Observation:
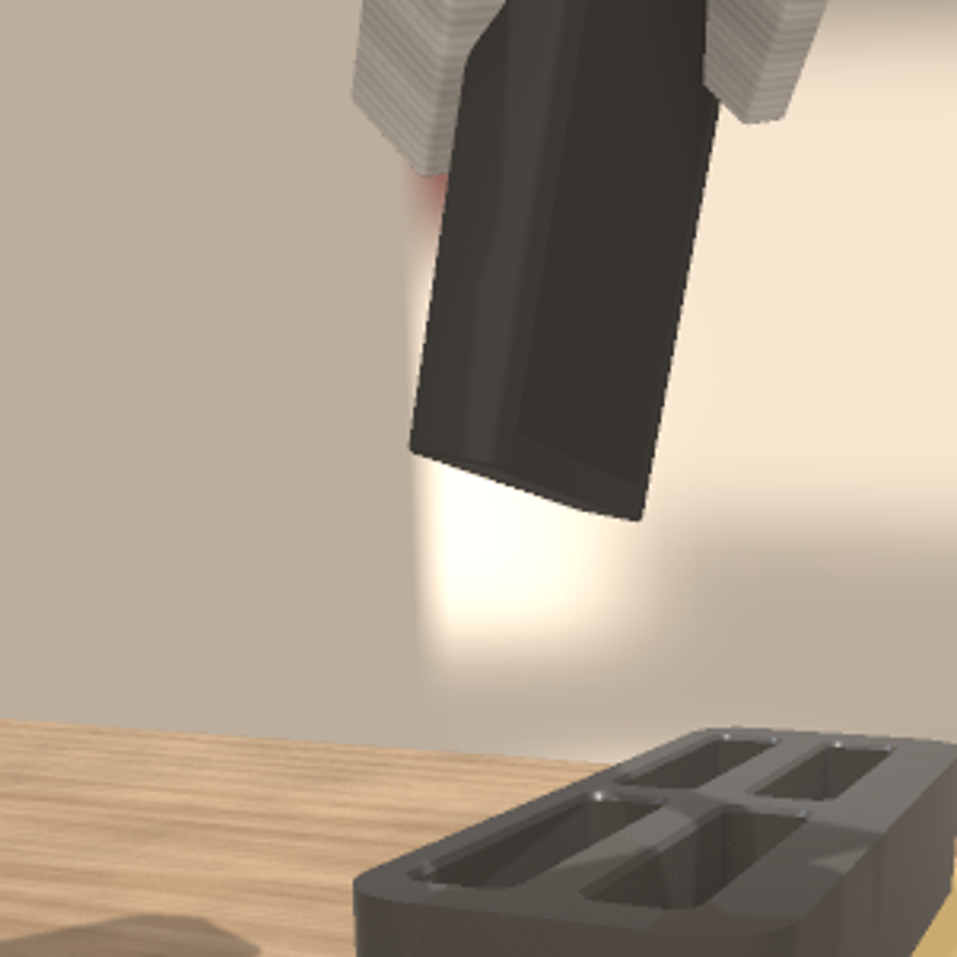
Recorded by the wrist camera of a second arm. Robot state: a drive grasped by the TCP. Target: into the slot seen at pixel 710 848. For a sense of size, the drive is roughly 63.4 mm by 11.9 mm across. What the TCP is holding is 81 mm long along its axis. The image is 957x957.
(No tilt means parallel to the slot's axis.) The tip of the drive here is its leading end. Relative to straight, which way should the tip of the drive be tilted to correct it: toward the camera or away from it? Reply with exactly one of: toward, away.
away

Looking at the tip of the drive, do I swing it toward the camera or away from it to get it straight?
Away

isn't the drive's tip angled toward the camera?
yes

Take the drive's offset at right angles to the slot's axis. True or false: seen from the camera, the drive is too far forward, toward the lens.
False

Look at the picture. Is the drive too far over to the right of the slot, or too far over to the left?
left

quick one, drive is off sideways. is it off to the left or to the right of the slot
to the left

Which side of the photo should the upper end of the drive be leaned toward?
The left.
